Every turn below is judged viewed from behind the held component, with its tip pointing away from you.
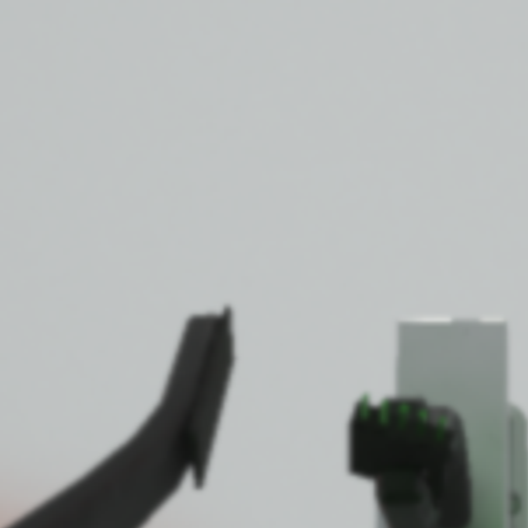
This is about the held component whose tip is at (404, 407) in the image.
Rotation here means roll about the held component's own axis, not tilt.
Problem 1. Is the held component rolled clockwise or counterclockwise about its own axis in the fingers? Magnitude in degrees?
15.8° counterclockwise

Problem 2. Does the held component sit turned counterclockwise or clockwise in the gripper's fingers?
counterclockwise
